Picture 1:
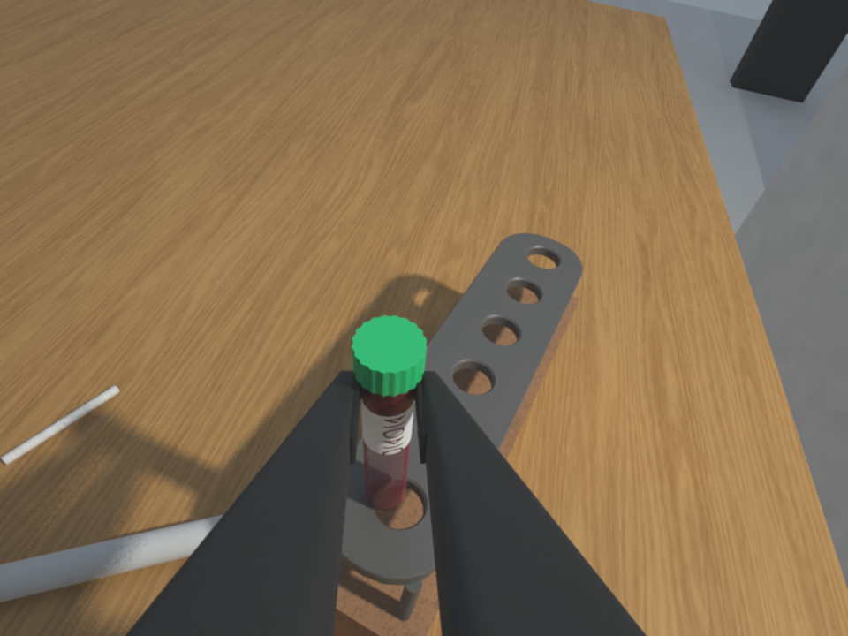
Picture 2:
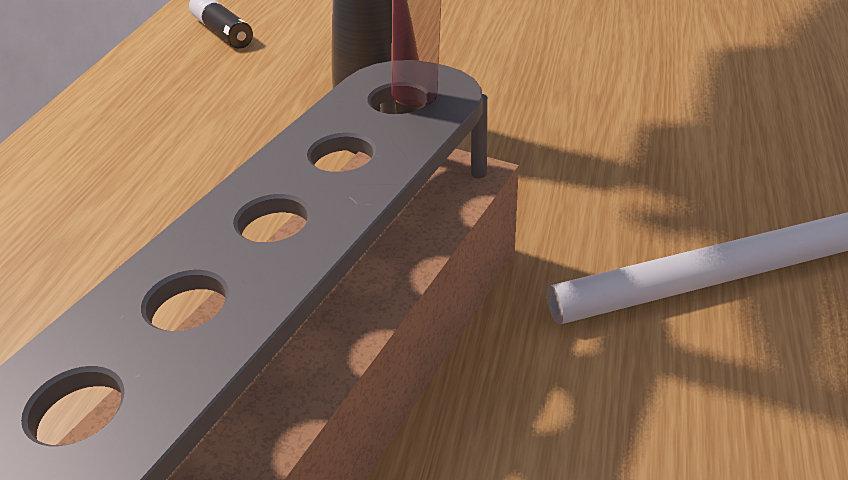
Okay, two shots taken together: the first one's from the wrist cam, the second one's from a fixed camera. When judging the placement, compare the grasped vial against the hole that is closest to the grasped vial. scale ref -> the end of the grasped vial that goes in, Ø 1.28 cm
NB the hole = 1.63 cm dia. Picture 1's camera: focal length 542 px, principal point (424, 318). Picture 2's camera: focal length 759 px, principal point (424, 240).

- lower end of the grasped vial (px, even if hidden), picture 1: (385, 491)
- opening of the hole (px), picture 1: (399, 502)
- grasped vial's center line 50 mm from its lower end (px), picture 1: (387, 403)
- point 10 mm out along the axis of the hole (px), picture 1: (402, 487)
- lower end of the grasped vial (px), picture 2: (414, 97)
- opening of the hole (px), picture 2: (398, 97)
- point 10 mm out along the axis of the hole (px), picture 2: (396, 65)
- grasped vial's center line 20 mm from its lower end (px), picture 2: (416, 28)
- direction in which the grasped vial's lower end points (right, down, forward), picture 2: [-0.03, 0.78, 0.62]
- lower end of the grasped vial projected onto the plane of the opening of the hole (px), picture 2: (414, 101)
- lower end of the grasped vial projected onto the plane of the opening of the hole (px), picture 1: (385, 493)

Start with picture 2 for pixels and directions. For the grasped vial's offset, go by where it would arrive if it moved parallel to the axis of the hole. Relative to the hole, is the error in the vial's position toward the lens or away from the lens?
Toward the lens

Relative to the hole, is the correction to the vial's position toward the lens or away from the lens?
Away from the lens

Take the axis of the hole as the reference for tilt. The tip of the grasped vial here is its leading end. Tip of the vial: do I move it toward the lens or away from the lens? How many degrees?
Away from the lens, 2.2°

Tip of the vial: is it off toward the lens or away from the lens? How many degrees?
Toward the lens, 2.2°

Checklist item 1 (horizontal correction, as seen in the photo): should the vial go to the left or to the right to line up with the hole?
Left

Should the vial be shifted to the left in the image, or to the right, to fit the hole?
It should be shifted to the left.

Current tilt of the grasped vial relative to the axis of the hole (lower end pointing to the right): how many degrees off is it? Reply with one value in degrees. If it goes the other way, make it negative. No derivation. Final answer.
-4.1

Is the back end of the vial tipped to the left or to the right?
right
